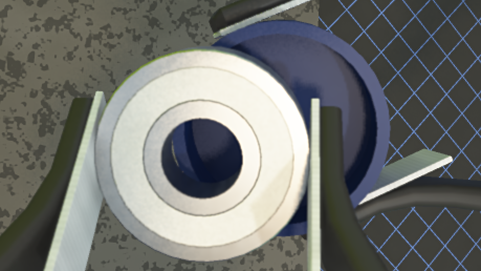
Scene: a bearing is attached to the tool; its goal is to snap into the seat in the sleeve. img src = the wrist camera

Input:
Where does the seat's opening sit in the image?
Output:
[280, 131]

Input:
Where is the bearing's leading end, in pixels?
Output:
[209, 146]

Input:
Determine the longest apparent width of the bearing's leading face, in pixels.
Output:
199 px

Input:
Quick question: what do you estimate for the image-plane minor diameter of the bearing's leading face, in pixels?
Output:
193 px

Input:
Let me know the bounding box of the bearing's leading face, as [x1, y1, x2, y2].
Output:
[110, 46, 308, 241]

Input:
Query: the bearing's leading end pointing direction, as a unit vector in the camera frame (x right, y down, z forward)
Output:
[0.02, -0.16, 0.99]

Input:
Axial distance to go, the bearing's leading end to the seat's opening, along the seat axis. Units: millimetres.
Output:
Can't tell exactly when looking along the axis: probably 0 to 9 mm. A look from the side would settle it.

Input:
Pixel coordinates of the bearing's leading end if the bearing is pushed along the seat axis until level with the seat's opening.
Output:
[212, 140]

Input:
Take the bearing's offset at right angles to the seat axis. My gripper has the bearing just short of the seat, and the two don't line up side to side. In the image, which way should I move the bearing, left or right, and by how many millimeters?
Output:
Right, 13.8 mm

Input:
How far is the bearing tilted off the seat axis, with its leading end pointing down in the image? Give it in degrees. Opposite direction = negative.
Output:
0.2

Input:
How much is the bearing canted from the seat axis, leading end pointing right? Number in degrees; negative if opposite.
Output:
-0.1

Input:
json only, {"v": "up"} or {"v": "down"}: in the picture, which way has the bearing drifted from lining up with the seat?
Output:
{"v": "down"}

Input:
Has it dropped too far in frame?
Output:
Yes

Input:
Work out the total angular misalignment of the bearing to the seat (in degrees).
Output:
0.2°
